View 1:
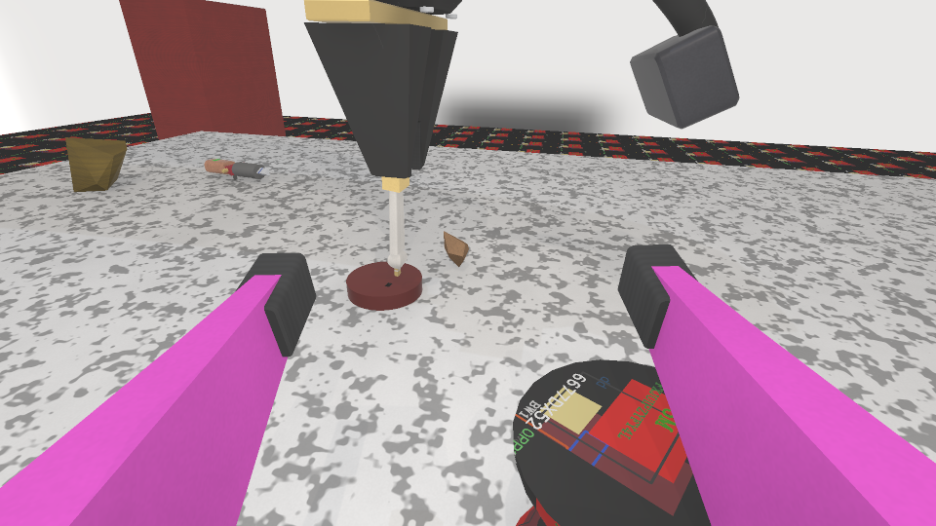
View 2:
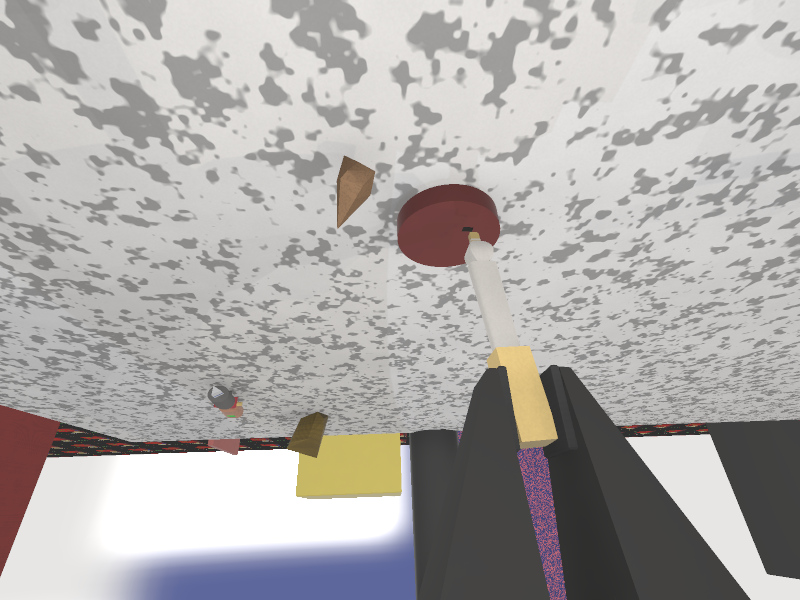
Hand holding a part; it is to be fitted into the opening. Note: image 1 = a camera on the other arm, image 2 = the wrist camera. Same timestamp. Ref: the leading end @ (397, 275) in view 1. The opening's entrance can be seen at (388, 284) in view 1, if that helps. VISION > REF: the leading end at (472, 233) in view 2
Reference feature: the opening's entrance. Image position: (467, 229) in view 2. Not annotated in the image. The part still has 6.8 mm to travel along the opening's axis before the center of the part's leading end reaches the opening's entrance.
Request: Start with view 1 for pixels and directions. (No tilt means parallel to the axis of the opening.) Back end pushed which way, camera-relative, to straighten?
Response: Away from the camera.
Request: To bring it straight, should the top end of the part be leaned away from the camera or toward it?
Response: Lean it 6 degrees away from the camera.
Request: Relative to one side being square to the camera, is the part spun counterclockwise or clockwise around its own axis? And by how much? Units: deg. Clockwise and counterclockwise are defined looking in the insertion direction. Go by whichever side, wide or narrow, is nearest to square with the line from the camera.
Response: Hard to tell from this view: probably between 85° clockwise and 16° clockwise. I'd look again from closer, or from another side.
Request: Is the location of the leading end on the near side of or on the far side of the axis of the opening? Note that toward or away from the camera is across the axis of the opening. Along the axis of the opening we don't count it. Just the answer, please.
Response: Near side
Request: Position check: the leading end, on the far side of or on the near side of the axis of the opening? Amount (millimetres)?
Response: Near side, 2.3 mm
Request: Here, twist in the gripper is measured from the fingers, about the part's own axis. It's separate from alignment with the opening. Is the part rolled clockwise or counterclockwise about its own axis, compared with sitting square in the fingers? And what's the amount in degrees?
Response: Hard to tell from this view: somewhere between 30° clockwise and 6° counterclockwise. A closer look or another angle would help.
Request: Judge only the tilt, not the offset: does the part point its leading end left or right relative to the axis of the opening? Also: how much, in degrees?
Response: Left, 2°
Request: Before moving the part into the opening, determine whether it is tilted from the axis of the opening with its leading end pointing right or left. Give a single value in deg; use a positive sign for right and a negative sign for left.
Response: -2
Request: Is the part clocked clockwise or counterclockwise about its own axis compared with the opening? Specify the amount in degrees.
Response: Unclear from this view: somewhere between 15° clockwise and 21° counterclockwise. I'd look again from closer, or from another side.
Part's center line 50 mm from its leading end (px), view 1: (396, 186)
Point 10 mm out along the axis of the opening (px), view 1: (387, 268)
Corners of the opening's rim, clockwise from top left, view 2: (463, 226), (473, 227), (471, 231), (461, 231)
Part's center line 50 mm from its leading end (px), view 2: (507, 353)
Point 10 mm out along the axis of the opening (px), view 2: (470, 249)
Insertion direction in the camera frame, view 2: [-0.04, -0.88, 0.48]
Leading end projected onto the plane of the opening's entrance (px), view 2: (470, 219)
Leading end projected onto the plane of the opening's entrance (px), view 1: (398, 286)
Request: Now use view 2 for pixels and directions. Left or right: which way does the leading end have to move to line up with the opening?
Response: Left
